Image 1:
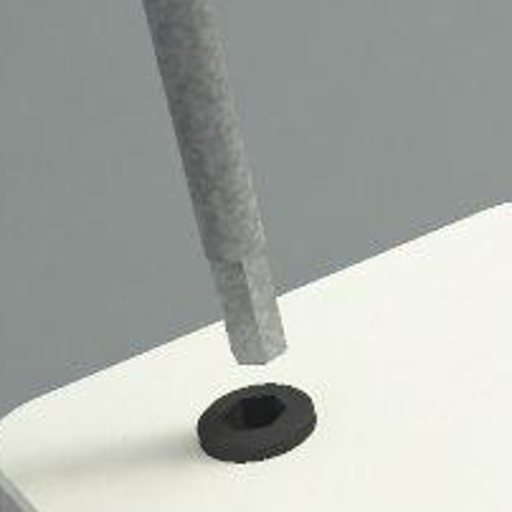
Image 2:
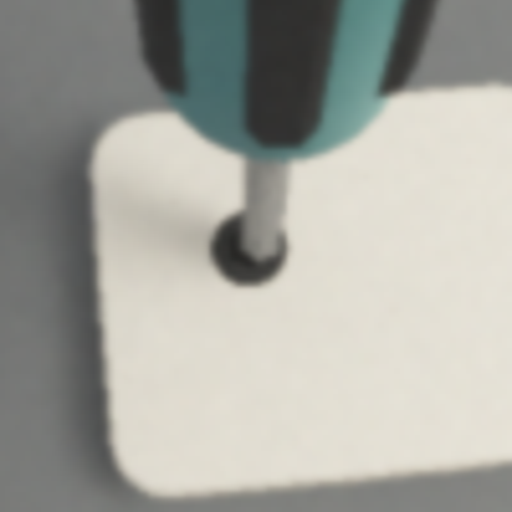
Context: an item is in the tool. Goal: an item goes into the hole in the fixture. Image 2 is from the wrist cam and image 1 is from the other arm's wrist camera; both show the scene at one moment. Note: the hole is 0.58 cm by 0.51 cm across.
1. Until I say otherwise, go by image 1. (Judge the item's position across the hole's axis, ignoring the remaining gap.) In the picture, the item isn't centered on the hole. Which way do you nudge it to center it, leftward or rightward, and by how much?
Leftward, 1.6 mm
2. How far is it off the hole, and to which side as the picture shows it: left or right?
1.6 mm to the right
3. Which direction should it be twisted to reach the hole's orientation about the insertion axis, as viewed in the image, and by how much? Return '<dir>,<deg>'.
counterclockwise,13
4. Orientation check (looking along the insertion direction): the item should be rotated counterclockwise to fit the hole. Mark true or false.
True
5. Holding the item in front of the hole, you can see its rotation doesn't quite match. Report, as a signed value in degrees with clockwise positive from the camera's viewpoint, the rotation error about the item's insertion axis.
+13 degrees
